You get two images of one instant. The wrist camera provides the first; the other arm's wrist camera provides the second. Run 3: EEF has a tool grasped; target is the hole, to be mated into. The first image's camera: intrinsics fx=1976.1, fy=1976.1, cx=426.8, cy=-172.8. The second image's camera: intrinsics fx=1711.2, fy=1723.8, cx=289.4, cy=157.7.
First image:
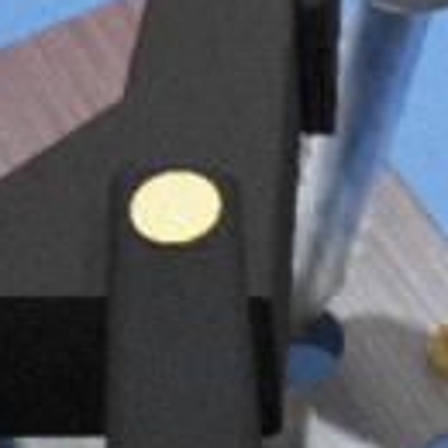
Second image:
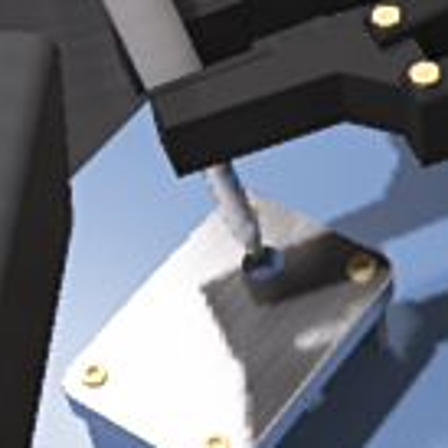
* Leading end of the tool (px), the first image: [295, 337]
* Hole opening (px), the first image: [294, 342]
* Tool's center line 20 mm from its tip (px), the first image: [349, 153]
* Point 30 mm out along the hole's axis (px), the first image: [278, 95]
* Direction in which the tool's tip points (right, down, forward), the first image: [-0.24, 0.82, 0.52]
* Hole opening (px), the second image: [262, 262]
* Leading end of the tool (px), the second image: [261, 261]
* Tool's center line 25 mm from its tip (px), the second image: [213, 161]
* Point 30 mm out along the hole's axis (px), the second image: [244, 153]
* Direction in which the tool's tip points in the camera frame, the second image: [0.33, 0.74, 0.59]
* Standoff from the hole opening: 0.3 mm
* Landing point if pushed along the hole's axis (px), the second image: [261, 262]
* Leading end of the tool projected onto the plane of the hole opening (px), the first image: [295, 339]
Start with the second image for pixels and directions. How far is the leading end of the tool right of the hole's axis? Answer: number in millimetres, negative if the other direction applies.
-0.2
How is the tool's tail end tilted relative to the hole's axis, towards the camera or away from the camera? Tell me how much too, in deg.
11° away
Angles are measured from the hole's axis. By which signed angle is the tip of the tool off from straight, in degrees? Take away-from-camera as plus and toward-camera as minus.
-11°
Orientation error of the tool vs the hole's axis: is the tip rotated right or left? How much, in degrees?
12° right
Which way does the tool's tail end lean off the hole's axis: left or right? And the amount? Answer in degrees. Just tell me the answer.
12° left
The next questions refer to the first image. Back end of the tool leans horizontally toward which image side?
Right
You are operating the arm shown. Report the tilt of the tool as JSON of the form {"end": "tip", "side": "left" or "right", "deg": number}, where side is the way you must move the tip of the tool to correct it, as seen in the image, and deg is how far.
{"end": "tip", "side": "right", "deg": 14}
